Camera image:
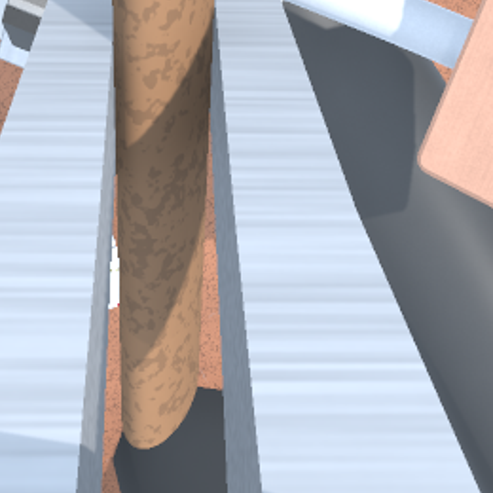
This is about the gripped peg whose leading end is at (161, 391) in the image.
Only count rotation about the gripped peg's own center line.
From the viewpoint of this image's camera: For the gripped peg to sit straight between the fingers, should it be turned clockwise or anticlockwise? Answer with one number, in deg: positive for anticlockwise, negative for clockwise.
17

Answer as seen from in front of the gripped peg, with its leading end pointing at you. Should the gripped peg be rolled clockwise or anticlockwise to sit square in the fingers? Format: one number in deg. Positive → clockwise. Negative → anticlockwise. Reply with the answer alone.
17
